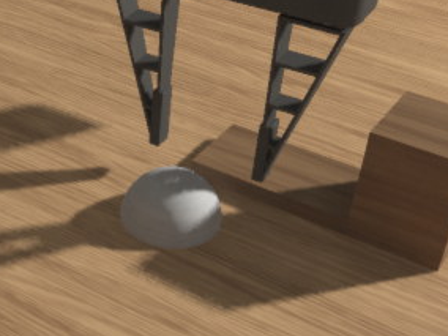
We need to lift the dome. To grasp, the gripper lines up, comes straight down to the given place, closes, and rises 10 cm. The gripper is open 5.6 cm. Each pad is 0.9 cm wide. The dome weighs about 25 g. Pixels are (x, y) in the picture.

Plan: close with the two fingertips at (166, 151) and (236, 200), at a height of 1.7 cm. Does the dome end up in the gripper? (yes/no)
no
